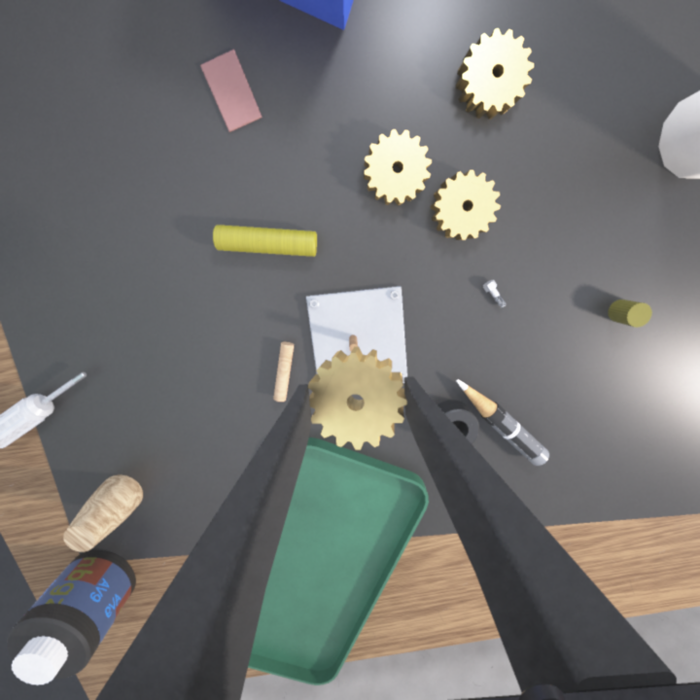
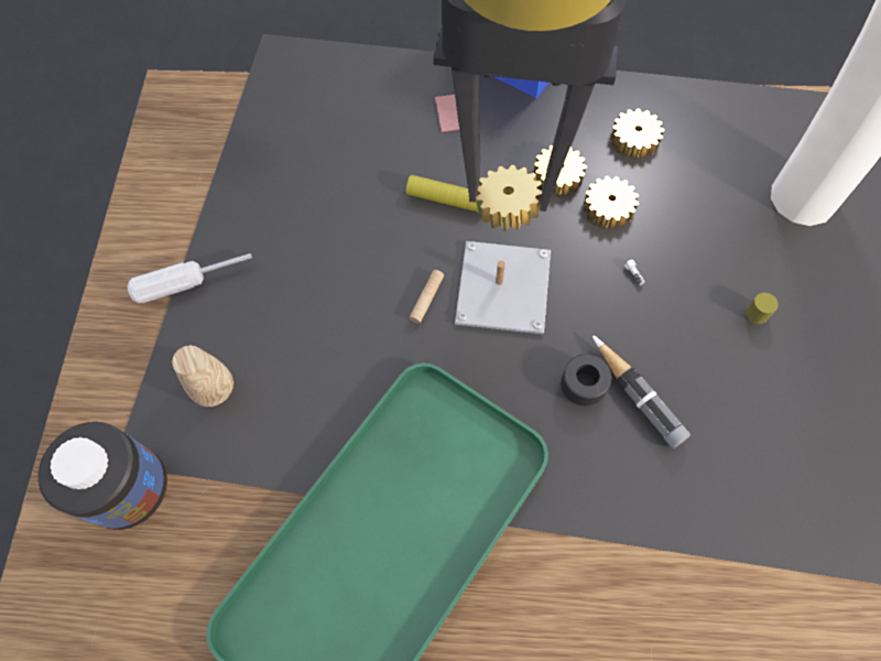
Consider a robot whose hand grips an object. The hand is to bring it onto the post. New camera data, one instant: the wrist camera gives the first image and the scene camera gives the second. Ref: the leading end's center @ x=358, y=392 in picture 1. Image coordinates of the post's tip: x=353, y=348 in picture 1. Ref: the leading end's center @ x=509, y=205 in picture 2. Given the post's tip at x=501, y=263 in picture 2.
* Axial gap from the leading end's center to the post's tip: 79.7 mm
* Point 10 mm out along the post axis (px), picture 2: x=502, y=257
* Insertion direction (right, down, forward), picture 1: [-0.02, -0.26, 0.97]
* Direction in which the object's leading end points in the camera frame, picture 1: [0.11, -0.19, 0.98]
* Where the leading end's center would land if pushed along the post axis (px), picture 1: x=355, y=348

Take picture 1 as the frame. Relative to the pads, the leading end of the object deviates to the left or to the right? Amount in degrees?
7.1° right

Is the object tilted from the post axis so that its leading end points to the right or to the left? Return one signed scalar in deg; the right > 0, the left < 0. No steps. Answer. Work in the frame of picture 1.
7.1

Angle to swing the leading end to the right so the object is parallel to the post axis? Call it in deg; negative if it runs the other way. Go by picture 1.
-7.1
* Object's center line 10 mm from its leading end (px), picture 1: x=356, y=398
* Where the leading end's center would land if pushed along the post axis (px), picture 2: x=502, y=264
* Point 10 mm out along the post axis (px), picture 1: x=354, y=352
